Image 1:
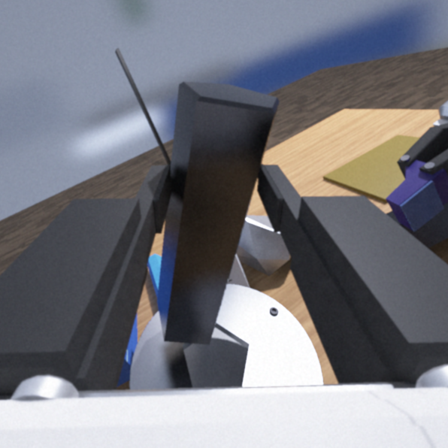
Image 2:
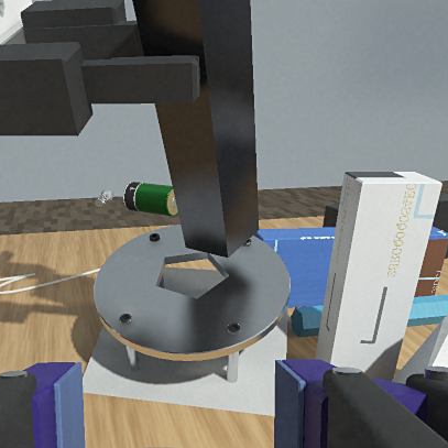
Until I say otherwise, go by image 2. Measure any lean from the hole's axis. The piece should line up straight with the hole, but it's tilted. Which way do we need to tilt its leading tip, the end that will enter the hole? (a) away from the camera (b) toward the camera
b
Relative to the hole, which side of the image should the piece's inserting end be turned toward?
Left
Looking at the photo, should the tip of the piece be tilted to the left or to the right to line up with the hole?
To the left.
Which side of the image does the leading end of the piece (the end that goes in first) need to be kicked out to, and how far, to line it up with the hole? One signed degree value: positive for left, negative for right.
6°
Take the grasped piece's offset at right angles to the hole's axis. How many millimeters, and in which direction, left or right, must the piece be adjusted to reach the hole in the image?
14.1 mm, left
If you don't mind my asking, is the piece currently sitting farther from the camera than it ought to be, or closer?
farther
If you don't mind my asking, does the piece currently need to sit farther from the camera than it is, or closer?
closer
